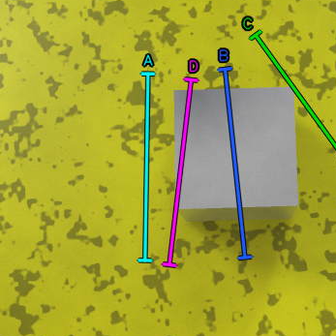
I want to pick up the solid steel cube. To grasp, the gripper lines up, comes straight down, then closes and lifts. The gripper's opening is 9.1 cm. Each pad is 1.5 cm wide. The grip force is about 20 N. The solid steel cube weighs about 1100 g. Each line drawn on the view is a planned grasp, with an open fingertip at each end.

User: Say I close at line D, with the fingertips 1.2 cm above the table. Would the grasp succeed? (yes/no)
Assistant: no
